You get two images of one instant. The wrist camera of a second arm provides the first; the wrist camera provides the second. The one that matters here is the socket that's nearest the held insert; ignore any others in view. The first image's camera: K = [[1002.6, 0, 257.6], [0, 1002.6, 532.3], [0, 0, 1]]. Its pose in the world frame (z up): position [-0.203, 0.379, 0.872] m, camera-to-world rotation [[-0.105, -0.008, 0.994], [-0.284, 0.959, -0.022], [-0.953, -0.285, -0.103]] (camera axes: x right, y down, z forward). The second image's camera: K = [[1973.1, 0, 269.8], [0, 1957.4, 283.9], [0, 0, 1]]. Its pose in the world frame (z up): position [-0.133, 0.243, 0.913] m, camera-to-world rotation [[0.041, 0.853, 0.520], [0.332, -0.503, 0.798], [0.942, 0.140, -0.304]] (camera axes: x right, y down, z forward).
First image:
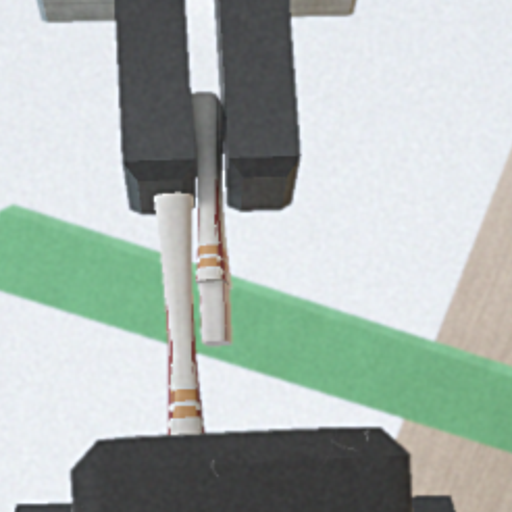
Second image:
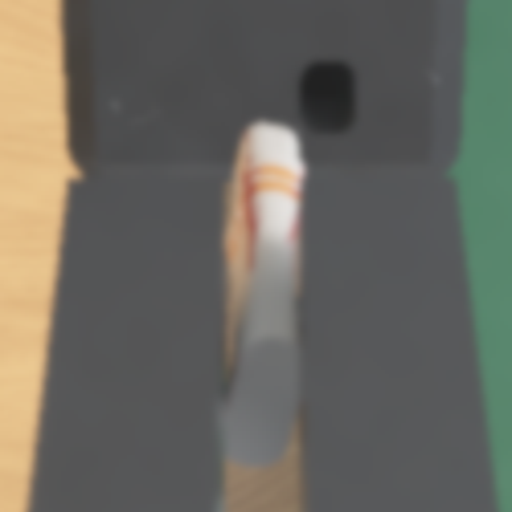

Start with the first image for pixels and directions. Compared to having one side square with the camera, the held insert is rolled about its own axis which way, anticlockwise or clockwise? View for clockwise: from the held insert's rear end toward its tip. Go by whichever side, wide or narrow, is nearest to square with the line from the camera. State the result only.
clockwise
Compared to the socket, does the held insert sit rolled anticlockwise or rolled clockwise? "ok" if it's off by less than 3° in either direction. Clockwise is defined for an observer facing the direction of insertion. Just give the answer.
clockwise
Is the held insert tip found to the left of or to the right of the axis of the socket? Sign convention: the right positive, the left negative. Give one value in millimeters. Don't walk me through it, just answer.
+4.6
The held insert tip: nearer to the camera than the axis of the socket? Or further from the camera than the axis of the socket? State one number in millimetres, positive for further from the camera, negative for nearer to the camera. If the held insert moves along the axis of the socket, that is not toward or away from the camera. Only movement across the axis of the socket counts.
+0.1
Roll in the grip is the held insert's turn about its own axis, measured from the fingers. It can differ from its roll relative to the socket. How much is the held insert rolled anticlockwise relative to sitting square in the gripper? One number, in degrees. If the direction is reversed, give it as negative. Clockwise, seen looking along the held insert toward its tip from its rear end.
-12
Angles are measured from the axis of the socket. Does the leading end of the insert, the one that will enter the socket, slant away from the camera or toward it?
toward
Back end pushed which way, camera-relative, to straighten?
Toward the camera.
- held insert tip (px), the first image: (217, 343)
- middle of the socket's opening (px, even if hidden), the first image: (187, 433)
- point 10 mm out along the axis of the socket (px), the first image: (182, 356)
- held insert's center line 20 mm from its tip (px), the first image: (210, 188)
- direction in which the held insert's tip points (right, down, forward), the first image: [0.04, 1.00, 0.05]
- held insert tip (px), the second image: (265, 158)
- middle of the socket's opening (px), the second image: (328, 97)
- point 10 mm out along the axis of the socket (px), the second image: (332, 149)
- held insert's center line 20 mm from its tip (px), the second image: (264, 304)
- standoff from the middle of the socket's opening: 11.5 mm
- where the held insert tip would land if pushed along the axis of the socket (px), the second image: (265, 98)
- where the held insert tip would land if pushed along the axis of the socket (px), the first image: (221, 431)
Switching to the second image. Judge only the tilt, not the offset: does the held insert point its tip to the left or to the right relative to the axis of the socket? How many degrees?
0°
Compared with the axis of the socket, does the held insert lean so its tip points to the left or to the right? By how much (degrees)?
0°
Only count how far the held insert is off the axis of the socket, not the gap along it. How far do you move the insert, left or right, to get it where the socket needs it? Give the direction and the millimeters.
4.6 mm right
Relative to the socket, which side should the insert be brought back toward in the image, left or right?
Right
